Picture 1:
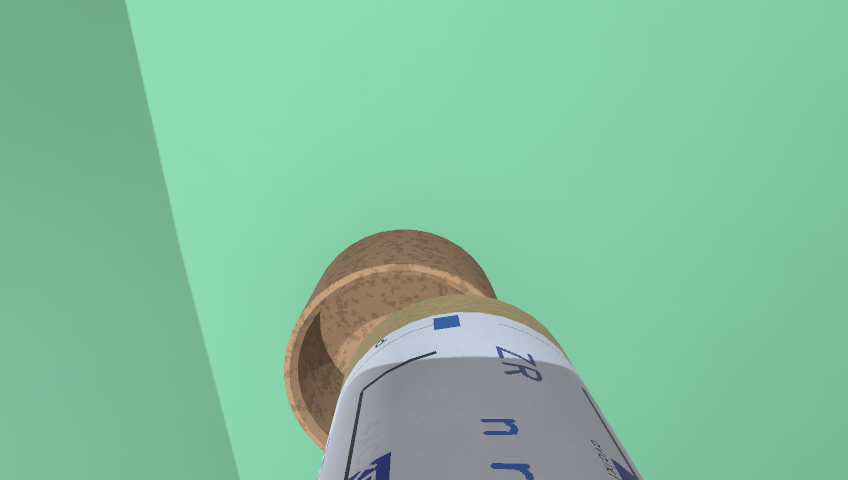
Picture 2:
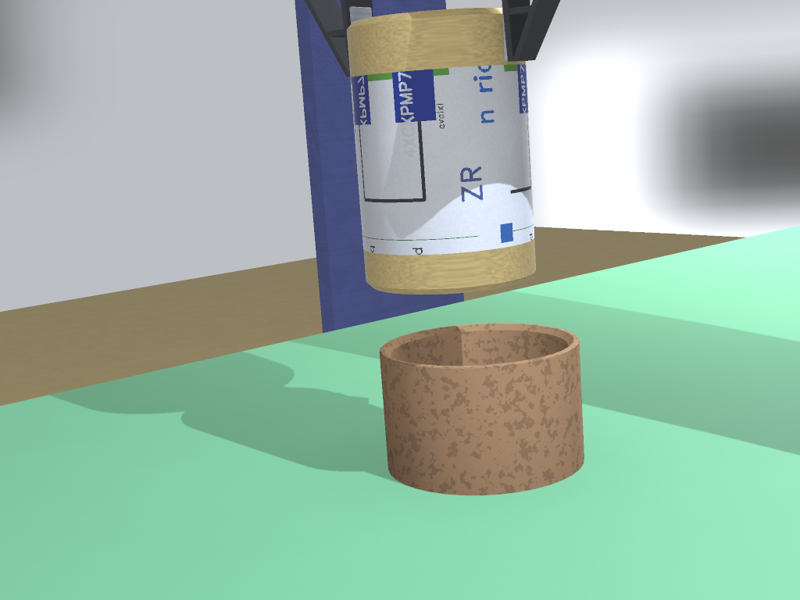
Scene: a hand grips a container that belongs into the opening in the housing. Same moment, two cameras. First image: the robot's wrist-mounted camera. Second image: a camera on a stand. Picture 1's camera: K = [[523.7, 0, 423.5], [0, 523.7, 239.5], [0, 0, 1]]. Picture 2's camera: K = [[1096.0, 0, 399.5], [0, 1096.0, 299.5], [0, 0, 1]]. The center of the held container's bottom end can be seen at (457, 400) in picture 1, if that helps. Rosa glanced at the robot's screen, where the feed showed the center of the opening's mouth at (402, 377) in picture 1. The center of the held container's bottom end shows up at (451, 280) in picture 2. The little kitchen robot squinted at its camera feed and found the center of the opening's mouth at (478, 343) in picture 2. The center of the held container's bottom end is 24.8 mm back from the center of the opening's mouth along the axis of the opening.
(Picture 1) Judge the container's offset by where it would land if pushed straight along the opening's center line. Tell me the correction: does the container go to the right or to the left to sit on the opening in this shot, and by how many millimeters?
To the left, 14.4 millimeters

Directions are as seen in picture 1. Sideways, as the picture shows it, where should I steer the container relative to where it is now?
Further left

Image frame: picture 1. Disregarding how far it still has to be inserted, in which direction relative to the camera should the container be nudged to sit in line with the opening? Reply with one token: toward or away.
away
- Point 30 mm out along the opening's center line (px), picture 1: (399, 440)
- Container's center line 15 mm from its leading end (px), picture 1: (463, 438)
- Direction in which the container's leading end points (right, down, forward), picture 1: [-0.02, -0.24, 0.97]
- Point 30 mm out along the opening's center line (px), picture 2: (473, 257)
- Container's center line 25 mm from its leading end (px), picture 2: (446, 205)
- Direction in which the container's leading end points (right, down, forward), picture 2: [0.07, 0.98, 0.17]
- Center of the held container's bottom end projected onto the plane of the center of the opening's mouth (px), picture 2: (455, 353)
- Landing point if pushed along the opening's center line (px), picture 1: (450, 354)

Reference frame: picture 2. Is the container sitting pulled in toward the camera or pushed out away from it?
Pulled in toward the camera, 13.7 mm.

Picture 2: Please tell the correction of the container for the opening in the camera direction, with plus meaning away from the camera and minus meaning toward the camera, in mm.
+13.7 mm
